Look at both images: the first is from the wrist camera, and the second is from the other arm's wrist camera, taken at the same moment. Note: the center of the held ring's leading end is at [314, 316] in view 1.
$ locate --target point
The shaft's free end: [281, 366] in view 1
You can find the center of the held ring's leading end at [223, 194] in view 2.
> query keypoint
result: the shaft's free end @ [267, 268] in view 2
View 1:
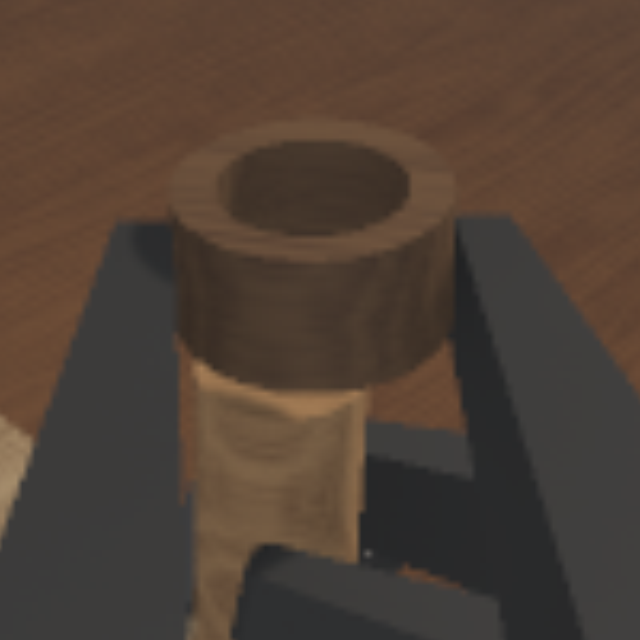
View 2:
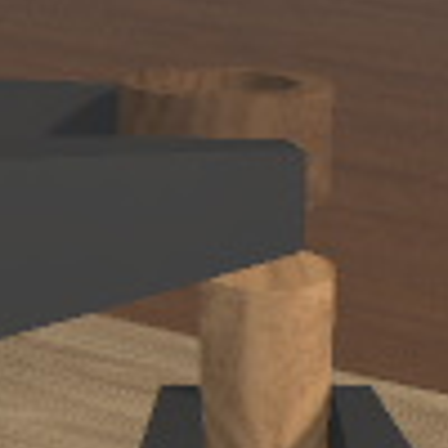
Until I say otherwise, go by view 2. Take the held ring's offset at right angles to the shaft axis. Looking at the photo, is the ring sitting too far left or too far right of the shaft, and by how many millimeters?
Too far left, 6.0 mm
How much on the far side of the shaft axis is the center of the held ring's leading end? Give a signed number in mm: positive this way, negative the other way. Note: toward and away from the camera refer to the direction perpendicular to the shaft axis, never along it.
-5.4
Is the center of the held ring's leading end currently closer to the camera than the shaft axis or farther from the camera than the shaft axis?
Closer
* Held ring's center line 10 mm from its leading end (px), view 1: [313, 228]
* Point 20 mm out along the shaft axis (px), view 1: [286, 201]
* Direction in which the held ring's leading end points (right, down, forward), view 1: [0.05, 0.92, 0.40]
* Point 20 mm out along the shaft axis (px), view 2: [271, 121]
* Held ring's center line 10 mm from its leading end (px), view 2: [225, 117]
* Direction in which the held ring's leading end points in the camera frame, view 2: [-0.01, 0.97, 0.23]
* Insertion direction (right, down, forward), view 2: [0.00, 0.96, 0.28]
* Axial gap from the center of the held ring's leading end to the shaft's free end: 11.6 mm
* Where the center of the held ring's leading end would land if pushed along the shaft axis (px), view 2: [222, 280]
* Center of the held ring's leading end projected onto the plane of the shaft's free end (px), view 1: [310, 411]
